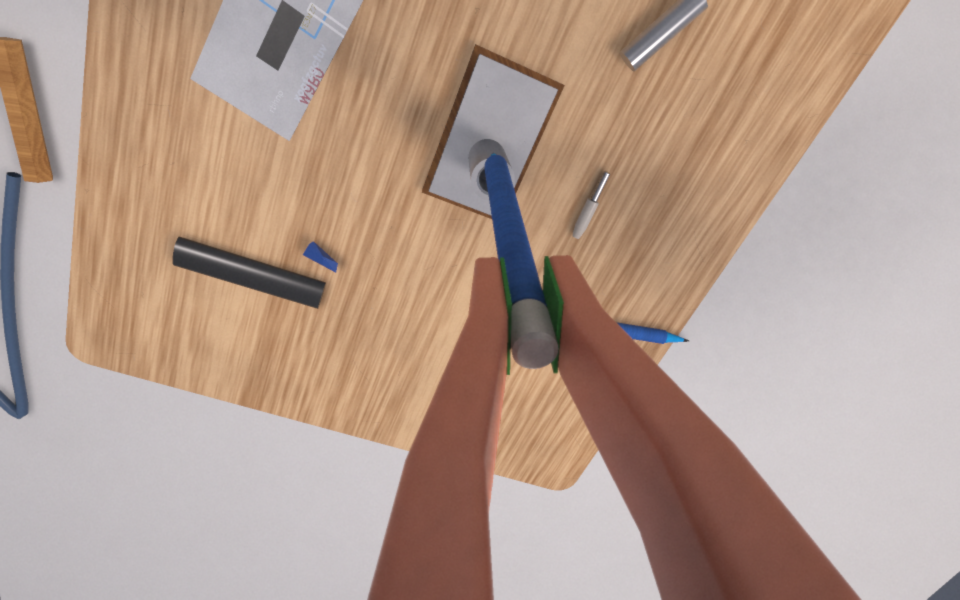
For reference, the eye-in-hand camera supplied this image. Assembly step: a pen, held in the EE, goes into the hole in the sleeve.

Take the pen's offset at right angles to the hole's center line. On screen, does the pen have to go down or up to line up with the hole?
Down

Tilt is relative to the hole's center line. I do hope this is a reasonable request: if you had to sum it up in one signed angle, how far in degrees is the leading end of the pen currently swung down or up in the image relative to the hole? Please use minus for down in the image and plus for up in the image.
+3°

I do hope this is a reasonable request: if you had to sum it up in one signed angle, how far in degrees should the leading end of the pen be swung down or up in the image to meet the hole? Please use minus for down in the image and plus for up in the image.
-3°
